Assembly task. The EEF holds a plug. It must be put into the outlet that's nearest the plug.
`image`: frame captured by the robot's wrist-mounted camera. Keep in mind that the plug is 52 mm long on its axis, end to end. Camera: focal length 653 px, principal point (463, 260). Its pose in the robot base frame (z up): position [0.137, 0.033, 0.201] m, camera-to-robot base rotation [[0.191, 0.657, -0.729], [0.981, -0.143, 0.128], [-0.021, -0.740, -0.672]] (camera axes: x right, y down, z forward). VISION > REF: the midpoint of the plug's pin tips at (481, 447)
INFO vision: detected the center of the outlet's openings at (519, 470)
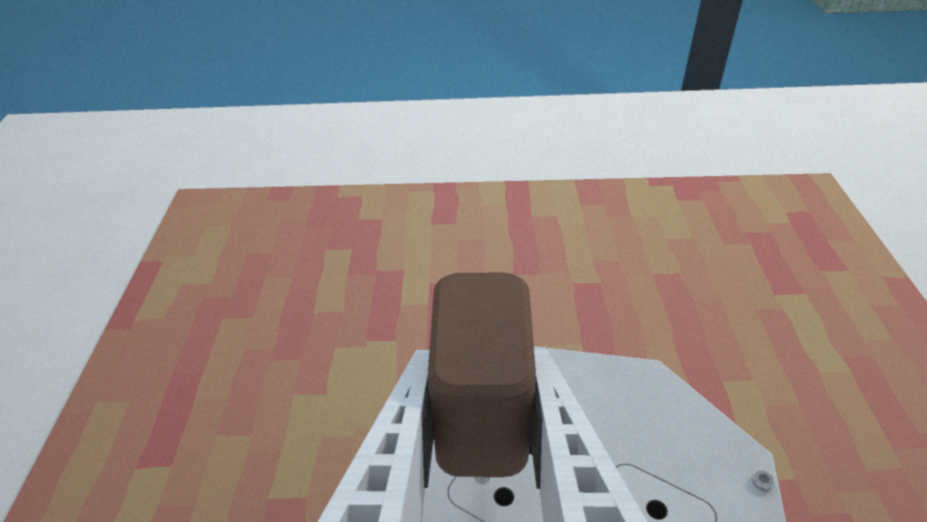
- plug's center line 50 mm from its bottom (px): (481, 329)
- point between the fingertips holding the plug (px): (481, 380)
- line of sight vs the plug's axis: 32 deg
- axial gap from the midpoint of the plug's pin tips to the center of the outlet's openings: 12.5 mm
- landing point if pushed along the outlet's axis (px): (481, 470)
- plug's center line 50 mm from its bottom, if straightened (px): (481, 329)
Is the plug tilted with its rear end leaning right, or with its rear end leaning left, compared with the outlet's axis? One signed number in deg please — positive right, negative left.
0
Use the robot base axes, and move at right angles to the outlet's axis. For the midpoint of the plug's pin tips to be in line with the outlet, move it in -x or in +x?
+x
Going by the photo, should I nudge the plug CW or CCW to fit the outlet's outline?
Nudge it 31° CW.
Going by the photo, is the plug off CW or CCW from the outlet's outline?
It's off 31° CCW.
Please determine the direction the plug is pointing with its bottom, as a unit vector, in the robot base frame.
[0.00, 0.00, -1.00]
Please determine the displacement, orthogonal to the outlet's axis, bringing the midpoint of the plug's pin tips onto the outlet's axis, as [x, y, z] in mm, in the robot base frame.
[2.4, 10.9, 0.0]
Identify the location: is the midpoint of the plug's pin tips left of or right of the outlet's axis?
left
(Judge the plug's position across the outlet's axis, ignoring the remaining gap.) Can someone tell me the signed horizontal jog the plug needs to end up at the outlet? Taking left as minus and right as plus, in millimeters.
+11.2 mm
